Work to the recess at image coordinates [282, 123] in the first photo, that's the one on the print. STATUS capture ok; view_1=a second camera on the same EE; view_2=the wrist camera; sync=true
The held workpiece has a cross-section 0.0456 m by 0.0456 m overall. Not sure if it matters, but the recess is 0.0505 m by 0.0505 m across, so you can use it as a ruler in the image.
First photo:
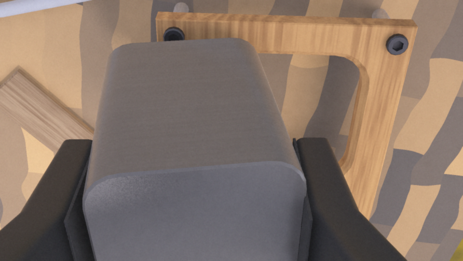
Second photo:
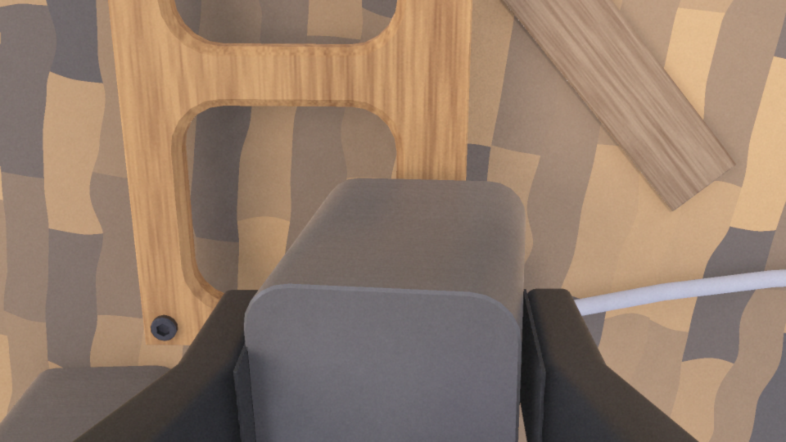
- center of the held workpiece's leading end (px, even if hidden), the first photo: (186, 106)
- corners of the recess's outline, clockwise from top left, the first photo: (209, 54), (368, 59), (344, 181), (209, 177)
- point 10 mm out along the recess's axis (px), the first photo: (284, 140)
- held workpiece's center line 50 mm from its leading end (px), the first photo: (197, 219)
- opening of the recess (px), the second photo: (290, 212)
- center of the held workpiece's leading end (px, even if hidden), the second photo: (424, 272)
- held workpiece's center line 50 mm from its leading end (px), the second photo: (389, 384)
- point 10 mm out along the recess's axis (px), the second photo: (284, 227)
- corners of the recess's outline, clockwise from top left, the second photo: (175, 107), (396, 109), (395, 308), (192, 306)
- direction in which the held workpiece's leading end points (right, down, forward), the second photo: [0.16, -0.34, 0.93]
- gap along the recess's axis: 9.0 mm
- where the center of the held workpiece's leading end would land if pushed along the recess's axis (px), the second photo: (423, 257)
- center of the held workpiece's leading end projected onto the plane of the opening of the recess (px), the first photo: (188, 92)
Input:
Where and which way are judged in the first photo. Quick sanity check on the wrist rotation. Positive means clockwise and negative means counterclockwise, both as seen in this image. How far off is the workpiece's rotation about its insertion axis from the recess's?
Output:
-2°
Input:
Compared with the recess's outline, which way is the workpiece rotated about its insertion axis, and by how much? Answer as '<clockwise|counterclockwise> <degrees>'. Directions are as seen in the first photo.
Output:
counterclockwise 2
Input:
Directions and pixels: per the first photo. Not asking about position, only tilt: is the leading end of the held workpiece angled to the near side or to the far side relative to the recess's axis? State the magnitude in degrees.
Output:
0 degrees
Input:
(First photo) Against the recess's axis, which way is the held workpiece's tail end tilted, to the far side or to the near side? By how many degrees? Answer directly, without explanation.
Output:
0 degrees
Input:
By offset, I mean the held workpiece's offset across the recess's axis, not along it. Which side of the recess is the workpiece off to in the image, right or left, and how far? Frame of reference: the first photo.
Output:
Left, 31.8 mm
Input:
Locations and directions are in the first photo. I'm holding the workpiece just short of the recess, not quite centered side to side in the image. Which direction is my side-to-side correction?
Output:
Rightward.
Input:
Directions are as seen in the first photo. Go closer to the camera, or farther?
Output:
Farther.
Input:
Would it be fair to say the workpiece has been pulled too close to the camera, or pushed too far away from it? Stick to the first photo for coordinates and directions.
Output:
pulled
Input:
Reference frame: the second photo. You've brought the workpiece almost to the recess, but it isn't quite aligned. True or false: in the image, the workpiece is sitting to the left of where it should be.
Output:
False
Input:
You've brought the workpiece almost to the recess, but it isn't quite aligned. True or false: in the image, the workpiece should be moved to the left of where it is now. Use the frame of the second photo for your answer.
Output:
True
